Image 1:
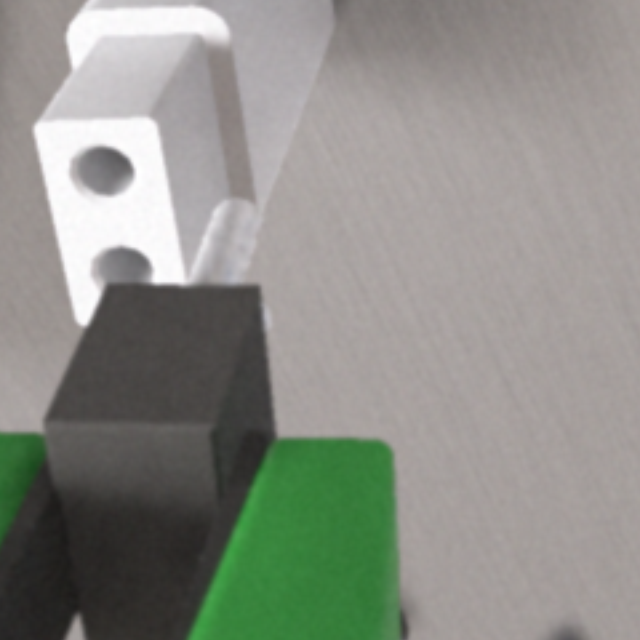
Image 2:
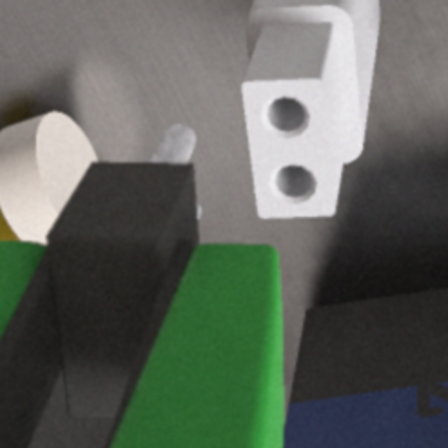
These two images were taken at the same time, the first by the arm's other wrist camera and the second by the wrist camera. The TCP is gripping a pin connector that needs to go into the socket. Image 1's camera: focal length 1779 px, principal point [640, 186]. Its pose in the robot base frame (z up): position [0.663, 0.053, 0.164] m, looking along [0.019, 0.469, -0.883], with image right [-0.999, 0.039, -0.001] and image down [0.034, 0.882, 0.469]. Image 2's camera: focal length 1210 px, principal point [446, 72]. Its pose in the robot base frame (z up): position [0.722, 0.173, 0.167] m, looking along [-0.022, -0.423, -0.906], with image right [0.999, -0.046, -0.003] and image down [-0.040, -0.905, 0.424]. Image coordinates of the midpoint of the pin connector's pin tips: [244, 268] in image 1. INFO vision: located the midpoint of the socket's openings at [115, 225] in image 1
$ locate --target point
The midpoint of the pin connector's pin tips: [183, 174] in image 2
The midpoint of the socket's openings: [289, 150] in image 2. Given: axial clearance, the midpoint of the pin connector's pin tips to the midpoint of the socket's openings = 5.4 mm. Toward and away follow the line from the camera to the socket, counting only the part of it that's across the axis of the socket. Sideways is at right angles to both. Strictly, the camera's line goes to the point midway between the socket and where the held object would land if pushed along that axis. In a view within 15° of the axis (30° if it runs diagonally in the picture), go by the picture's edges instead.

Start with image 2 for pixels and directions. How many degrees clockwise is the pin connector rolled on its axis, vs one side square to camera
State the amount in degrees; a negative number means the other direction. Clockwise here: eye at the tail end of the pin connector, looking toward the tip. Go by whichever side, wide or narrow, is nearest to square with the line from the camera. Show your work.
Across its tip, its midline runs from [168, 174] to [197, 174]
Square to the camera, that would run from [169, 168] to [196, 180]
So it's rolled about 25° counterclockwise
So: -25
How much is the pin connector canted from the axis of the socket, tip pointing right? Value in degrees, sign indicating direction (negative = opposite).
1
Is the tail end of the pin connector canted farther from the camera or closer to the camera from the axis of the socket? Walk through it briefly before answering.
Tip at [183, 174]
20 mm back along its center line: [135, 280]
If it were straight, that would be at [136, 290]
The difference has a component of 8.9 px closer to the camera
At about 9.51 px/mm, that's 8.9 / 9.51 = 0.9 mm
Its tail end leans asin(0.9 / 20) = 3° that way, so its tip points farther from the camera
So: Closer
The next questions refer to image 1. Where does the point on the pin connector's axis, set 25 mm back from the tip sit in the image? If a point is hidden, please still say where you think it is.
[158, 517]
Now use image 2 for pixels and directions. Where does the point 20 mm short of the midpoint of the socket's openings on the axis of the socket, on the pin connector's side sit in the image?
[262, 257]
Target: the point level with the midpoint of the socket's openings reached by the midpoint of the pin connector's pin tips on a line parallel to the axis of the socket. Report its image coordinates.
[193, 148]
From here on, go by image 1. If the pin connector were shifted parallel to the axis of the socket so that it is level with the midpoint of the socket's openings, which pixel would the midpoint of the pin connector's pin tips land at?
[259, 229]
